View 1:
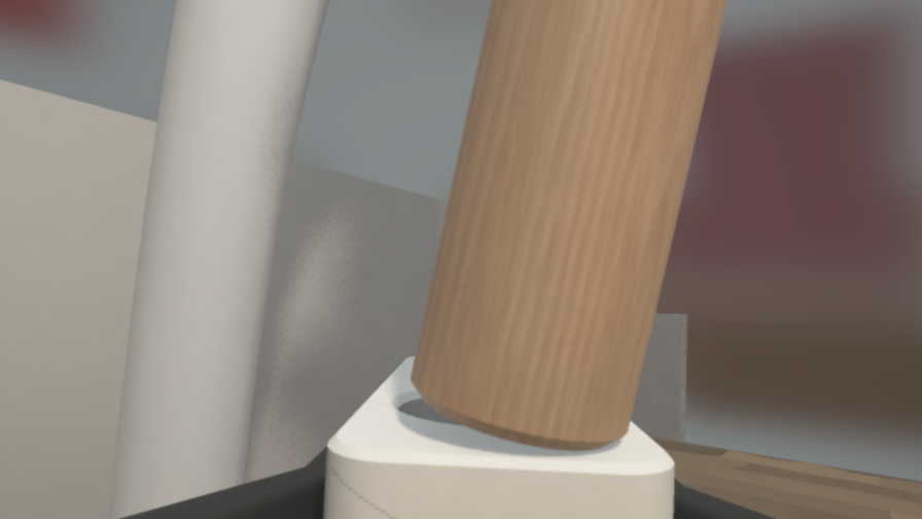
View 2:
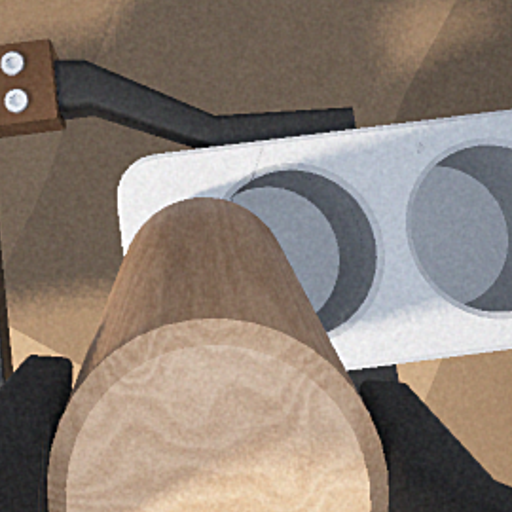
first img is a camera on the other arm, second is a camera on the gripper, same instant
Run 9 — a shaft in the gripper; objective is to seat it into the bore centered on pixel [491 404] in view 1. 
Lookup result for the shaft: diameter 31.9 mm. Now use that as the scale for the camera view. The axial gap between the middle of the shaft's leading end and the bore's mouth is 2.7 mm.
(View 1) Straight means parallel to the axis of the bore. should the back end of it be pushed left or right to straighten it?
left
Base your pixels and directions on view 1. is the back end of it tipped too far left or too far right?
right
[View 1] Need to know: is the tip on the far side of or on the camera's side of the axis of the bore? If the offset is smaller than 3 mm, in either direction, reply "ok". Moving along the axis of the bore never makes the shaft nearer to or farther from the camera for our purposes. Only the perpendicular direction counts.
Camera's side
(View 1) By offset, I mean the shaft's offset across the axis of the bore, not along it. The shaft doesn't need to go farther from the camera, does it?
Yes, it does.
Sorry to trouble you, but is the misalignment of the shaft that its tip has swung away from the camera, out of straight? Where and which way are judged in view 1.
Yes
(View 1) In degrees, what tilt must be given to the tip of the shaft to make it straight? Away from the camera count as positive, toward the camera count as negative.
-4°
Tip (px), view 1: (514, 411)
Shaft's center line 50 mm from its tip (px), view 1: (589, 72)
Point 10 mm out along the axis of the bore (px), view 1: (494, 347)
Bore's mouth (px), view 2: (294, 252)
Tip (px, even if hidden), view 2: (204, 278)
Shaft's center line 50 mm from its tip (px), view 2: (207, 338)
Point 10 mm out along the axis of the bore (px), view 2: (302, 251)
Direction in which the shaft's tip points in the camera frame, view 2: [0.06, 0.03, 1.00]
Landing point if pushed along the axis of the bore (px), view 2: (203, 278)
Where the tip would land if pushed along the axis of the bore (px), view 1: (513, 430)
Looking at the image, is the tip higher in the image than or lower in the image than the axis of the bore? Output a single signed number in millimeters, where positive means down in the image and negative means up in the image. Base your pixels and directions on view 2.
4.9
